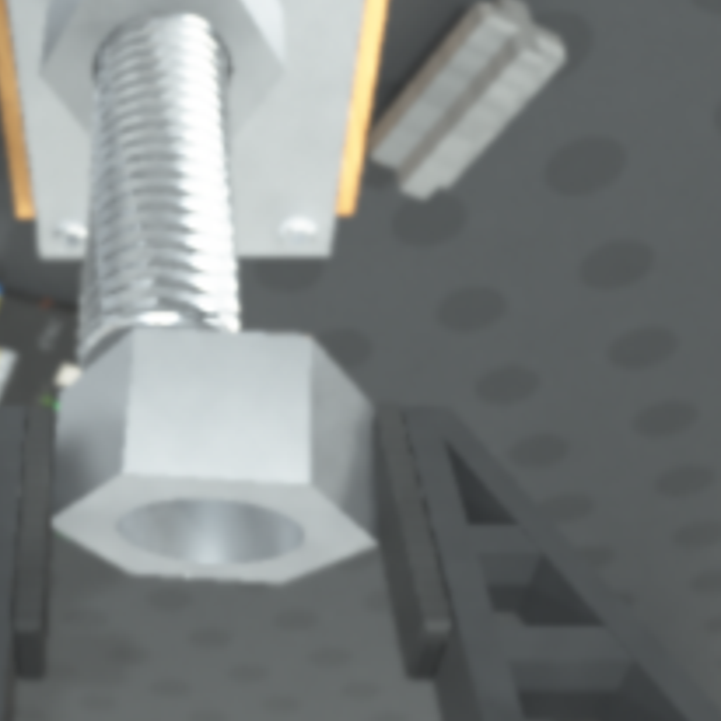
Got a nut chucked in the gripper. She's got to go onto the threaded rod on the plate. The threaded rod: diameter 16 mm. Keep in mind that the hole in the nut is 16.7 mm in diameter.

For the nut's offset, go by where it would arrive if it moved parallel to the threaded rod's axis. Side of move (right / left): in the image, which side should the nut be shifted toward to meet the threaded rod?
Left
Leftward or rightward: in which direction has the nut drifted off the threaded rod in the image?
Rightward
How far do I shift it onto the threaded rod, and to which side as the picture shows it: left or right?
5.5 mm to the left
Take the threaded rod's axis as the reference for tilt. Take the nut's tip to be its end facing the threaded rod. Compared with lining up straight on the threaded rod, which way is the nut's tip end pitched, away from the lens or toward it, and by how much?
Toward the lens, 11°
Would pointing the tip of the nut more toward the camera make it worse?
Yes
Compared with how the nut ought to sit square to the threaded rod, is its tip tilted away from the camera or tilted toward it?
Toward it
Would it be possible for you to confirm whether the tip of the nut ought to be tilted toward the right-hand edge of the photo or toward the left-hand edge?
It ought to be tilted toward the left-hand edge.
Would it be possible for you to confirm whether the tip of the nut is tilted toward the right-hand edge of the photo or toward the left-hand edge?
It is tilted toward the right-hand edge.
